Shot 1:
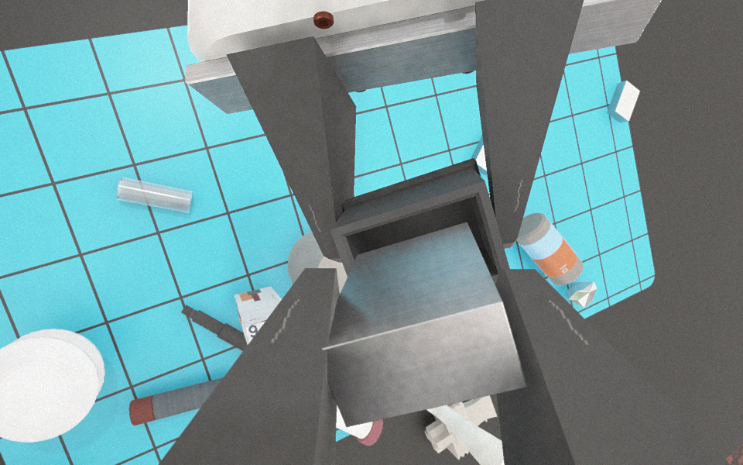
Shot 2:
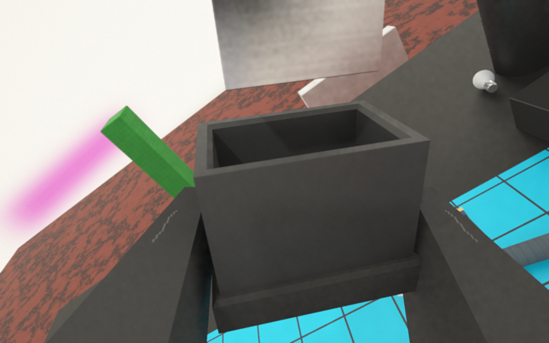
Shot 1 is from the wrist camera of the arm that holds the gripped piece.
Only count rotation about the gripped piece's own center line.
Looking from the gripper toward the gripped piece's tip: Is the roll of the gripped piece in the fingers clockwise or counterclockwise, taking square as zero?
Counterclockwise
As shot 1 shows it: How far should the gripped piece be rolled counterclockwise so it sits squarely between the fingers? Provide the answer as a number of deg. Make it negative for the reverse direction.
-19
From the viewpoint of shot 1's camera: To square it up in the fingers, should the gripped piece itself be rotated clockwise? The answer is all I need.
Yes
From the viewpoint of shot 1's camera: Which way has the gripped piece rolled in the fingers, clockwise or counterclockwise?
Counterclockwise
